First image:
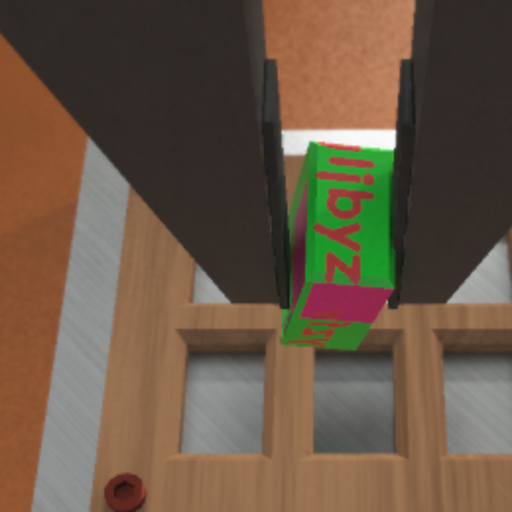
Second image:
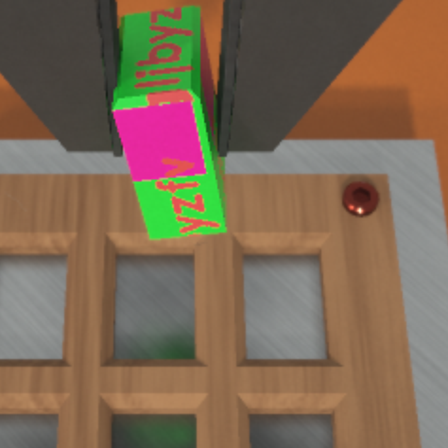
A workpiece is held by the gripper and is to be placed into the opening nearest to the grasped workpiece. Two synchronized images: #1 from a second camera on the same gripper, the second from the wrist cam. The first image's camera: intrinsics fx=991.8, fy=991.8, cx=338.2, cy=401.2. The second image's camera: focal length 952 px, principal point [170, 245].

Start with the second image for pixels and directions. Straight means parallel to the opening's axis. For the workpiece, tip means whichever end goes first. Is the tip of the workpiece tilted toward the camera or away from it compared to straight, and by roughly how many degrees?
Toward the camera, 12.7°
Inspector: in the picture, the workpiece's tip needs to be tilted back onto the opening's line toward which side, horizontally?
Left
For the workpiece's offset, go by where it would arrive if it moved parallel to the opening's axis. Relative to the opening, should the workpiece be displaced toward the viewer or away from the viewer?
Toward the viewer
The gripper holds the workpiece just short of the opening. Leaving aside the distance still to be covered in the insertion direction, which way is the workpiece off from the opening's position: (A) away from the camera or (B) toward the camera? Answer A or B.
A
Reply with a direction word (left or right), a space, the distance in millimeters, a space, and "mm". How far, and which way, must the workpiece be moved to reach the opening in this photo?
left 5.2 mm
